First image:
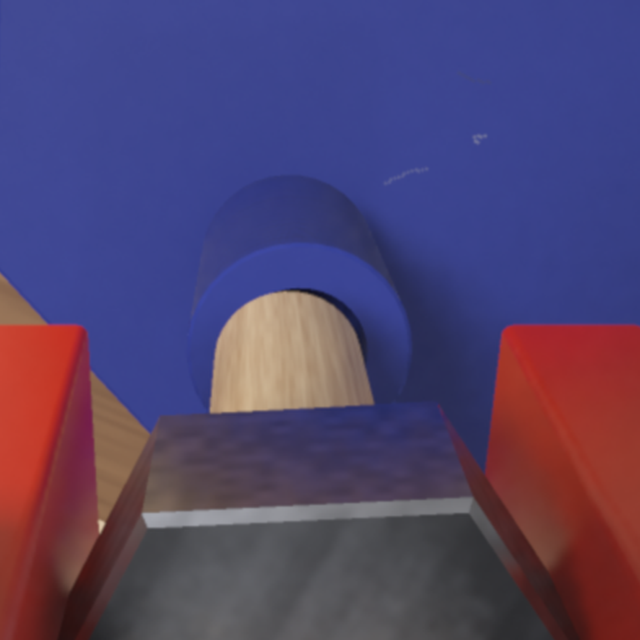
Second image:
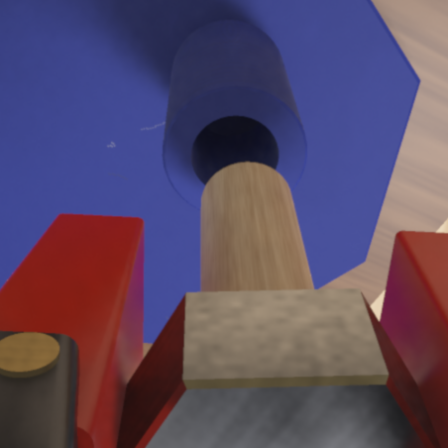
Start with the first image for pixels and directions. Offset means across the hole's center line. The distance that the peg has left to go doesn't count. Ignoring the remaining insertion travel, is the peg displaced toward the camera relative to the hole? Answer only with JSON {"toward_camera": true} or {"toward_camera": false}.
{"toward_camera": true}
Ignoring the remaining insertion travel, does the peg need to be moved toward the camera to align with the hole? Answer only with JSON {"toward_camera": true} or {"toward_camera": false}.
{"toward_camera": false}
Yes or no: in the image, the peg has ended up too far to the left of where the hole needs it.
Yes
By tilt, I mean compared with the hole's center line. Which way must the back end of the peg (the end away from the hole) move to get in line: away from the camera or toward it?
Toward it
